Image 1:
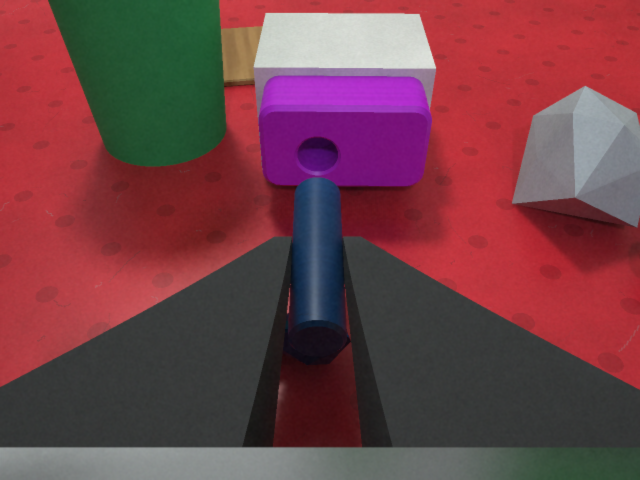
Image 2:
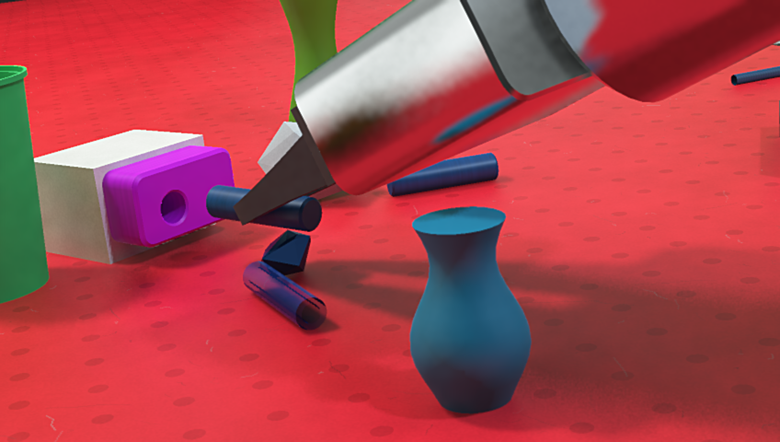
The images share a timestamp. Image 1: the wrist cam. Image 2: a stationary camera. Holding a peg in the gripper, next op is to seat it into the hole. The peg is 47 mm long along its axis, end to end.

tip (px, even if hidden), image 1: [317, 193]
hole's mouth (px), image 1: [317, 156]
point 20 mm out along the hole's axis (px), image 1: [316, 198]
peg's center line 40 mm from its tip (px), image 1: [317, 313]
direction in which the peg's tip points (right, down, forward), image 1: [0.00, -0.69, 0.72]
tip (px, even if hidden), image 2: [216, 201]
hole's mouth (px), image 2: [174, 207]
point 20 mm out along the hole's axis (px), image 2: [210, 212]
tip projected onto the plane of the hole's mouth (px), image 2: [173, 195]
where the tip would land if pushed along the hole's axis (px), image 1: [318, 143]
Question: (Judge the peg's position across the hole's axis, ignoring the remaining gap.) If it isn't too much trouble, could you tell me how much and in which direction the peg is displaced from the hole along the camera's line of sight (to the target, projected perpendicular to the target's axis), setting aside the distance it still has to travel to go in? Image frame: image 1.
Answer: 4.7 mm toward the camera
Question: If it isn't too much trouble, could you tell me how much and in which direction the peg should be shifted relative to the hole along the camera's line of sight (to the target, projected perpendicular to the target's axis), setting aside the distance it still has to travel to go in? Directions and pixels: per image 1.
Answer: 4.7 mm away from the camera
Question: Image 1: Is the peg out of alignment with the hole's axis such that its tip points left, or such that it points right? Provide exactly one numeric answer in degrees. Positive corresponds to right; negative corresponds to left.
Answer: -1.0
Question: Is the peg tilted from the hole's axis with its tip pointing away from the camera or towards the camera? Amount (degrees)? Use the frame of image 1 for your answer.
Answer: towards, 0.9°
